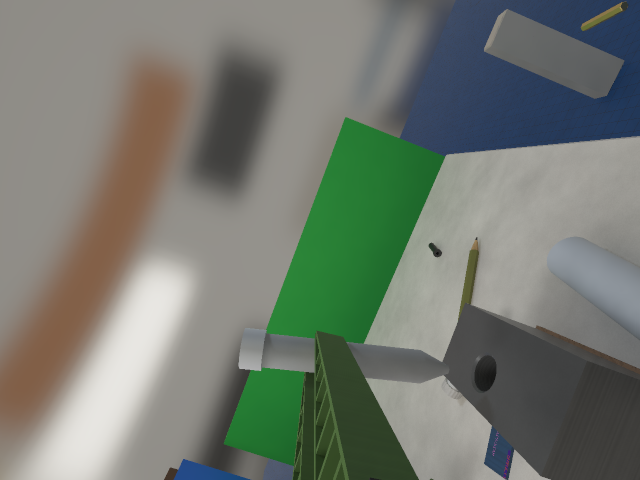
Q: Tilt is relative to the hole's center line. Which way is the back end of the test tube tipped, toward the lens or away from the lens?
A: Away from the lens
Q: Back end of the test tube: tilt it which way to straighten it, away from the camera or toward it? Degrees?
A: Toward the camera, 4°
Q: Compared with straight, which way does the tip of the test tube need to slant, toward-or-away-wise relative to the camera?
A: Away from the camera
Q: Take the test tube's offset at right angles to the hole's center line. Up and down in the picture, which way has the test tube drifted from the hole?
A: Down
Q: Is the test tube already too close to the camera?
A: Yes
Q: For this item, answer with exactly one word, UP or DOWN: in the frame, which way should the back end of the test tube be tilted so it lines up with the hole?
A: UP
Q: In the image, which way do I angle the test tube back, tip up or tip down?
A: Tip down
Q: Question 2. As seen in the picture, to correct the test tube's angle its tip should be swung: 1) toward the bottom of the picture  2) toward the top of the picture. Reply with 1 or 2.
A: 1
